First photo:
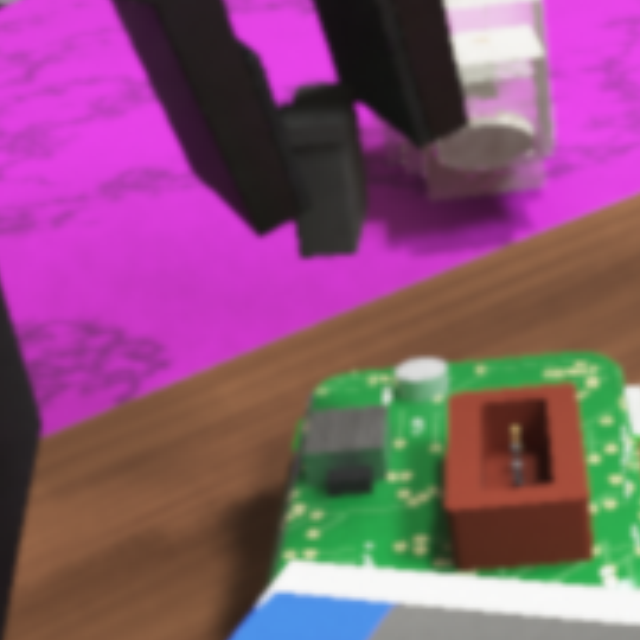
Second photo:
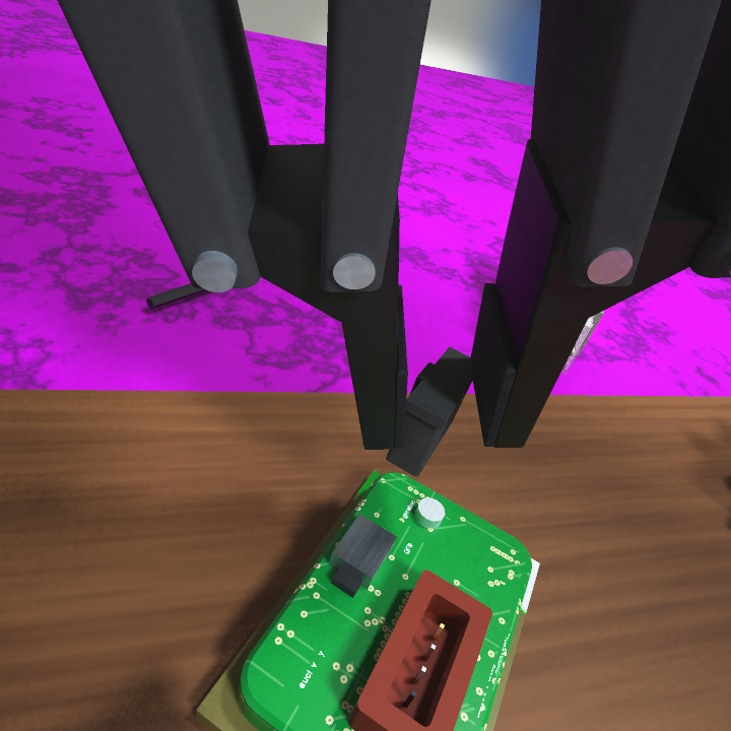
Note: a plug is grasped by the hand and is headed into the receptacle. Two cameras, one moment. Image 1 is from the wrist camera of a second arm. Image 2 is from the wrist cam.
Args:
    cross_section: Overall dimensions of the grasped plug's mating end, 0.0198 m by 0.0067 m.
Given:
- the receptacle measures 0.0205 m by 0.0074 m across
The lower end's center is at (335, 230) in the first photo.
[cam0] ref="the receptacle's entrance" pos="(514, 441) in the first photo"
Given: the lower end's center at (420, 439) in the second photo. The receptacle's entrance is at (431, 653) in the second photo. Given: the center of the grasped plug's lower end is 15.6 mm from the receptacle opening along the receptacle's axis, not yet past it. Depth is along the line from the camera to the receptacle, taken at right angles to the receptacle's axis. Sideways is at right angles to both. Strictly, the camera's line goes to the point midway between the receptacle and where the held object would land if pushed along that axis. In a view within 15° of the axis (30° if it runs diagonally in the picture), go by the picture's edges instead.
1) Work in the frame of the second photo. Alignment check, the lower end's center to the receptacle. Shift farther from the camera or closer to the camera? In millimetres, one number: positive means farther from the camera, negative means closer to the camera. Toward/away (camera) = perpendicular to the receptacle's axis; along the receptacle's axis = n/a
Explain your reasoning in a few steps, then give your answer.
The second photo: lower end at (420, 439), receptacle at (431, 653)
The first photo: lower end at (335, 230), receptacle at (514, 441)
Let g be the gap along the axis, d the offset away from the second photo's camera, and s the offset to the right in the second photo
s ≈ -18.5 mm
In the second photo it looks 28.0 mm out along the axis: 0.5 g + 0.85 d + 0.16 s = 28.0
In the first photo it looks 26.2 mm out along the axis: 0.9 g + 0.44 d - 0.01 s = 26.2
Solving: g = 15.6 mm, d = 27.3 mm
Answer: -27.3
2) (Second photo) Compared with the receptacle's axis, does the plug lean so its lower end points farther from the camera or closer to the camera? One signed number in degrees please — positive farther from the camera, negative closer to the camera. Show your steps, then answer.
Lower end at (420, 439)
10 mm back along its center line: (437, 401)
If it were straight, that would be at (436, 402)
The difference has a component of 0.8 px farther from the camera
At about 3.39 px/mm, that's 0.8 / 3.39 = 0.2 mm
Its upper end leans asin(0.2 / 10) = 1° that way, so its lower end points closer to the camera
Answer: -1
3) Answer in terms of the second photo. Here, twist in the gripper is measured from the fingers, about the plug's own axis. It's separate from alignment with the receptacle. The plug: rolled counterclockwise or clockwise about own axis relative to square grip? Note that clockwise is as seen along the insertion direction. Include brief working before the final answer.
Across its lower end, its midline runs from (405, 431) to (436, 447)
Square in the fingers, that would run from (404, 436) to (437, 442)
So it's rolled about 28° clockwise
Answer: clockwise
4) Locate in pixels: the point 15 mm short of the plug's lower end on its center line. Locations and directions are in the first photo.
(320, 104)
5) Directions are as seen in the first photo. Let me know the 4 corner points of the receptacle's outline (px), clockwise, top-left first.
(479, 403), (546, 397), (554, 484), (479, 491)
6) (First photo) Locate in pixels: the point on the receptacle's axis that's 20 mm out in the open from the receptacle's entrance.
(496, 260)
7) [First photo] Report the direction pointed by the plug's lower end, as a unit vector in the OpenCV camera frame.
[0.09, 0.91, 0.41]
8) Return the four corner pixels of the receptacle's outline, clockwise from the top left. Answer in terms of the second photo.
(434, 591), (471, 615), (428, 729), (384, 699)
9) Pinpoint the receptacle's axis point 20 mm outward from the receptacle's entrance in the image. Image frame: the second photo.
(474, 591)
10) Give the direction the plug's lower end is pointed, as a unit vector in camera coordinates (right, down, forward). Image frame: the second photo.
[-0.25, 0.77, 0.58]
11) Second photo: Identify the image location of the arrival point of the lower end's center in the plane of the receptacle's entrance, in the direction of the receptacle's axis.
(399, 489)
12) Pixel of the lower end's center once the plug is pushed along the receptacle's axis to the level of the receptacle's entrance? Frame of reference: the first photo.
(352, 354)
